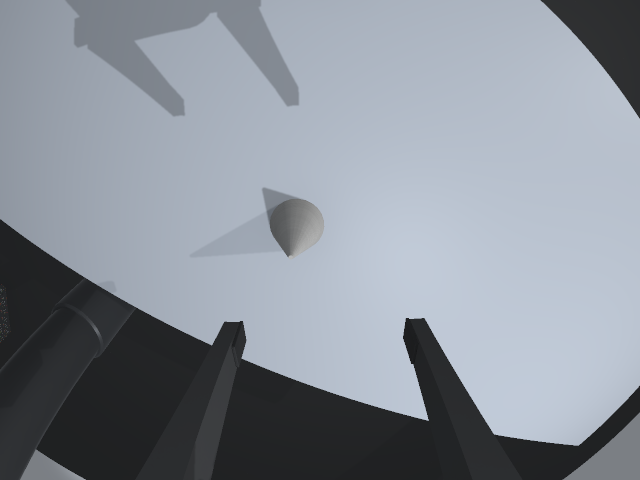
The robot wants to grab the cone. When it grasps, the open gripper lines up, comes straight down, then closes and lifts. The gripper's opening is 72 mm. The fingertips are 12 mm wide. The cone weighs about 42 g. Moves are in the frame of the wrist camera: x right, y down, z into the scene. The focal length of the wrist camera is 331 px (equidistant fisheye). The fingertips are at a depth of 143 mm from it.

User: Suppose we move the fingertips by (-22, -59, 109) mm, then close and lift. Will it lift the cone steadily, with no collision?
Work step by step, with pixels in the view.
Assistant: Open fingertips: (247, 216) and (340, 214)
Their height above the table: 42 mm
Way in: clear.
Between the pads: nothing. They close 8 mm to the side of it.
Answer: No.
